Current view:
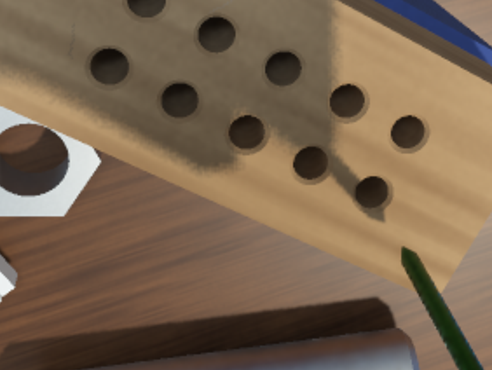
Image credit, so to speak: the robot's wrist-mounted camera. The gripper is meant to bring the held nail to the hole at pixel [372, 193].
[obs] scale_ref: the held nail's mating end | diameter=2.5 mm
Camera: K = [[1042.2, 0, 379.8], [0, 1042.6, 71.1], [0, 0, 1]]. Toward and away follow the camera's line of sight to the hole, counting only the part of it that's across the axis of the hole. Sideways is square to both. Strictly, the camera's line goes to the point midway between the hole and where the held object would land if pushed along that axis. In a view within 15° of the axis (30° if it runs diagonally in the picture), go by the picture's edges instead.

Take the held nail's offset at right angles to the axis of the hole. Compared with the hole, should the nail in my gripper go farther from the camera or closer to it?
It should go closer to the camera.
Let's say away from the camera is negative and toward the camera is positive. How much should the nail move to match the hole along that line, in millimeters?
+7.3 mm
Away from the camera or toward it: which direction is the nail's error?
Away from the camera.
